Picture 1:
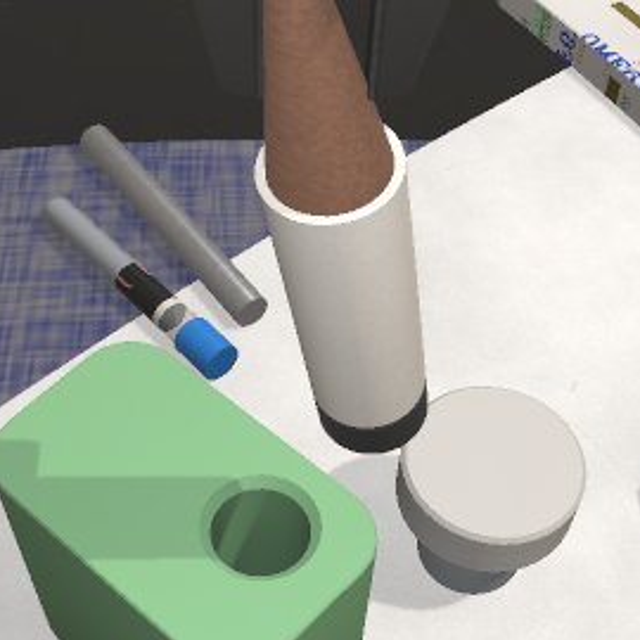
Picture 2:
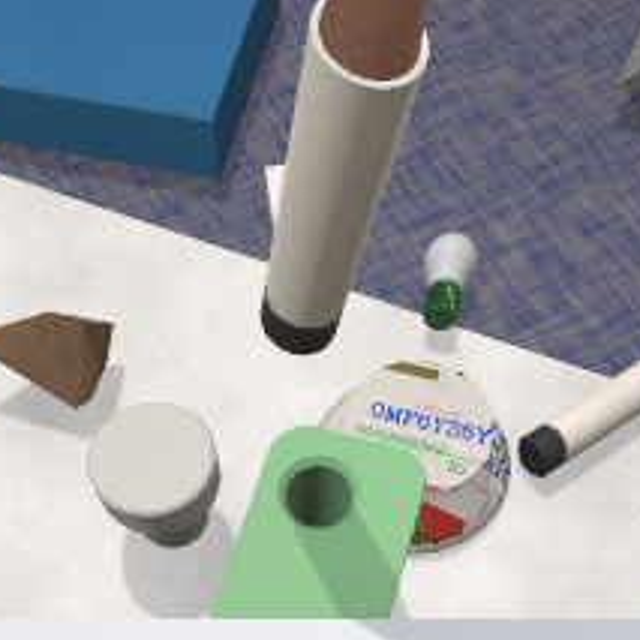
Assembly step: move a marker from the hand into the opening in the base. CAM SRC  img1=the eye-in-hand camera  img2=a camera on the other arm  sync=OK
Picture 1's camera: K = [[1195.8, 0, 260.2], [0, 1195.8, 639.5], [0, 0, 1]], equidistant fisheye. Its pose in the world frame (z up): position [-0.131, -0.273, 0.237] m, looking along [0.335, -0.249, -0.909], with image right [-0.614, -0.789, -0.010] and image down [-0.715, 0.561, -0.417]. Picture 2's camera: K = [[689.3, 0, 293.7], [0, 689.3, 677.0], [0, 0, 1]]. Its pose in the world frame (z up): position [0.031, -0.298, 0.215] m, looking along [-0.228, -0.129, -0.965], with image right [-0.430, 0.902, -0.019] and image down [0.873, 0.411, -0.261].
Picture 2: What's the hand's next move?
Tilt the marker's upper end 11° to the left and 5° away from the viewer, pivoting on its bottom. Move the marker 4.8 mm to the right and 15.7 mm toward the viewer. Then guide it straight in.
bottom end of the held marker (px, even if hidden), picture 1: (373, 408)
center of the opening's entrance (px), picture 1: (260, 526)
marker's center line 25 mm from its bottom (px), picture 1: (356, 311)
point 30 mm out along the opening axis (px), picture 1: (258, 423)
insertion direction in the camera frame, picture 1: [0.01, 0.42, 0.91]
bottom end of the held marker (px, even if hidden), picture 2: (297, 323)
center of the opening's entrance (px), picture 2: (319, 492)
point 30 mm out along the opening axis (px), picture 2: (321, 416)
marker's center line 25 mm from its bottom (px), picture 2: (323, 220)
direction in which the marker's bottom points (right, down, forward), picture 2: [-0.16, 0.18, 0.97]
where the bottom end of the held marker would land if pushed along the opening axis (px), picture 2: (300, 437)
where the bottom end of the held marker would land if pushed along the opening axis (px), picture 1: (357, 541)
